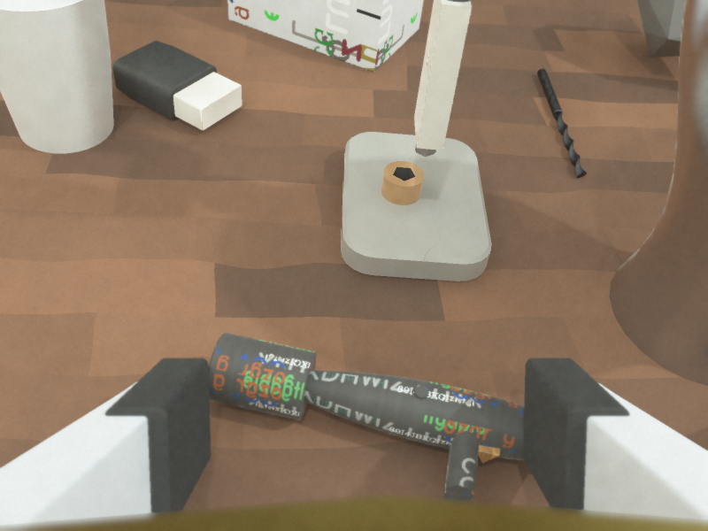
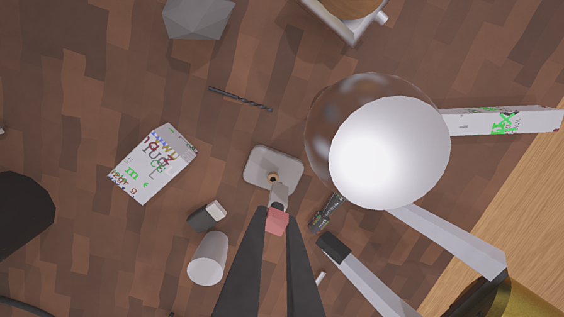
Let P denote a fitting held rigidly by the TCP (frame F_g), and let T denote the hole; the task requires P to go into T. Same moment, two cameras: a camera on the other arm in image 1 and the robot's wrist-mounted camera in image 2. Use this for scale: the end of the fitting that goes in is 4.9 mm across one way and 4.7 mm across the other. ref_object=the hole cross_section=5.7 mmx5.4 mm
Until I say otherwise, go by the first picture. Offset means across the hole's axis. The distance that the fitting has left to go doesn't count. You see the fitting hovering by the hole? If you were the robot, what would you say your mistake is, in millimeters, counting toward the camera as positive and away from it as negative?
+5.0 mm
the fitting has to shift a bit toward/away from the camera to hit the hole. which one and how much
away, 5.0 mm
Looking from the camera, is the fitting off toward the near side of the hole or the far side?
Near side
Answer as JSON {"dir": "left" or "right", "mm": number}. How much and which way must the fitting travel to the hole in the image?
{"dir": "left", "mm": 4.0}
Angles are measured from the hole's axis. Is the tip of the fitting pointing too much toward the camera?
Yes
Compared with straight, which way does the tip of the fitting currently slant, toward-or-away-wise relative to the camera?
Toward the camera
